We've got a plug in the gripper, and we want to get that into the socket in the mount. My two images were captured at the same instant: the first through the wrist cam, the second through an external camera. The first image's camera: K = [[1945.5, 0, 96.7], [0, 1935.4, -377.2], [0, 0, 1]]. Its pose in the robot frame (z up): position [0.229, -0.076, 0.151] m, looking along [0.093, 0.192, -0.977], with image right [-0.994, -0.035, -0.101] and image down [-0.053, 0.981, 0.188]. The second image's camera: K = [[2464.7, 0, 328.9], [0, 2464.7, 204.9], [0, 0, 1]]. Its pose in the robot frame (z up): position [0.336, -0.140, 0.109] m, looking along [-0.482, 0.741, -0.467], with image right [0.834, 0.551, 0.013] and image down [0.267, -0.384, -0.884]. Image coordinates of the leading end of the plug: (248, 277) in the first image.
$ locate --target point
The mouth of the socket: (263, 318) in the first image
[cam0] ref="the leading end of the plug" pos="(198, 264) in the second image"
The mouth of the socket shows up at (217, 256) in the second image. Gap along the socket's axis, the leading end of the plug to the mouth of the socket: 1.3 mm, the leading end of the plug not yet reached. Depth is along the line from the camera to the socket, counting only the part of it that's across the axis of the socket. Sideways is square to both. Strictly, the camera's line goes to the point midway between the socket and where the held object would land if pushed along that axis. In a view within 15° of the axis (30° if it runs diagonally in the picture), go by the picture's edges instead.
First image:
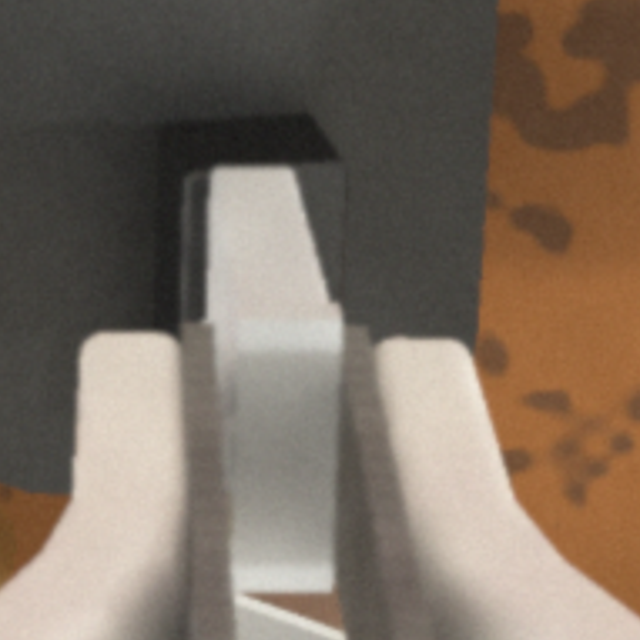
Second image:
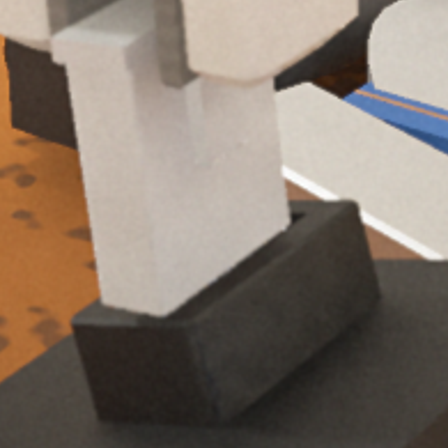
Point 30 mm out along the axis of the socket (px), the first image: (386, 561)
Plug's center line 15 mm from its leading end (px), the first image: (270, 385)
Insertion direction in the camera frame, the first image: [-0.19, -0.19, 0.96]
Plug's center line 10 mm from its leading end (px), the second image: (184, 154)
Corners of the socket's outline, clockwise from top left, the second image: (119, 302), (248, 212), (309, 212), (182, 304)
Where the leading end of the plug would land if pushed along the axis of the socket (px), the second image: (202, 278)
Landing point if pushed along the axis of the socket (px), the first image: (244, 269)
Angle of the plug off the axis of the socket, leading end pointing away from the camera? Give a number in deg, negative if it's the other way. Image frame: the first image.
4
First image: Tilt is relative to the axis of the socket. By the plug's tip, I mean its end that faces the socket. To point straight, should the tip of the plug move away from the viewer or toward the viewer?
toward
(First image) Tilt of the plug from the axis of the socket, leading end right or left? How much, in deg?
Right, 8°
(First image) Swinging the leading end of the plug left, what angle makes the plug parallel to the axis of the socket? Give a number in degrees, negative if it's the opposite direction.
8
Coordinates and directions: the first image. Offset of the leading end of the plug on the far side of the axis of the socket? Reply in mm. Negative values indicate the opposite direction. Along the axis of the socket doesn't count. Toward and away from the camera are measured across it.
-4.8
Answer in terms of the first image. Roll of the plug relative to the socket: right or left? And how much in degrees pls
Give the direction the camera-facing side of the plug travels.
0°
